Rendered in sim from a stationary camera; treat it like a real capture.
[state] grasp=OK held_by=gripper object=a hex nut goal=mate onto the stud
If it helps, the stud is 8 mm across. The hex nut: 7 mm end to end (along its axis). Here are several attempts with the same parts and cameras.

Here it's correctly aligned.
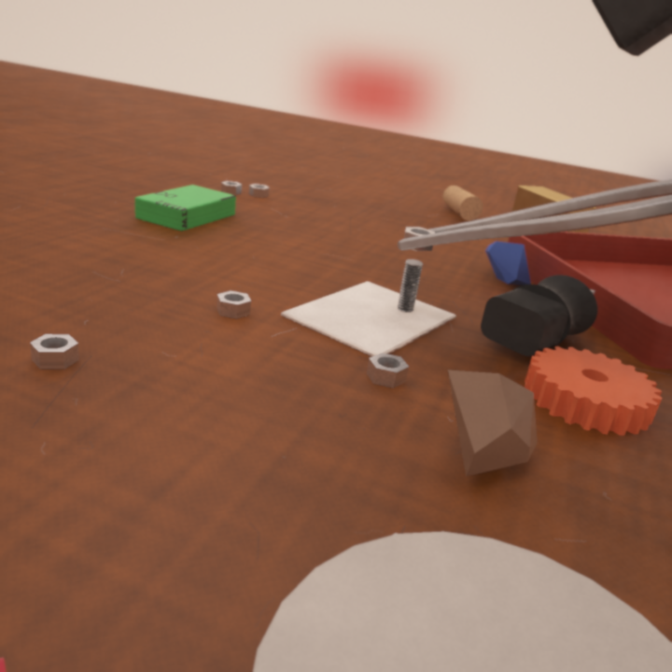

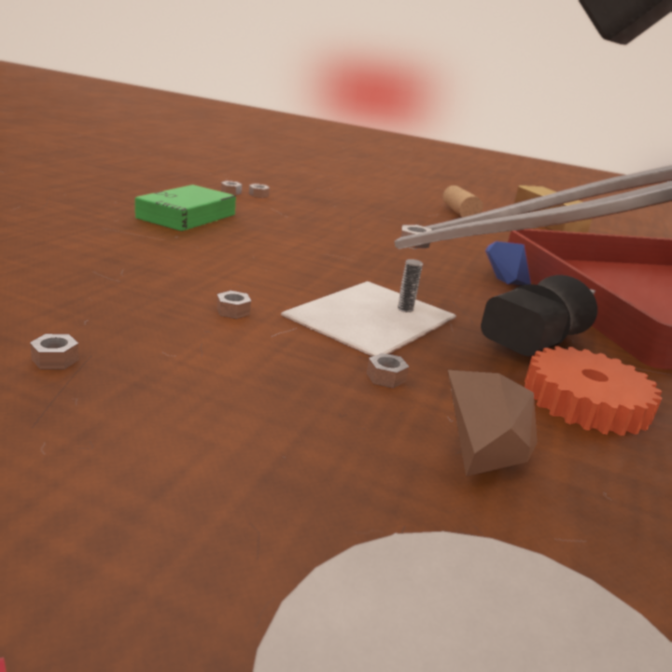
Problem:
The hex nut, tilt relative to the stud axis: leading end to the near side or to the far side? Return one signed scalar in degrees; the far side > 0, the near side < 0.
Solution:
1
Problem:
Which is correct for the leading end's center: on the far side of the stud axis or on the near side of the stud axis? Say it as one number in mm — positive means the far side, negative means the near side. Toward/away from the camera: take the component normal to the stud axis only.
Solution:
2.3
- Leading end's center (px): [414, 244]
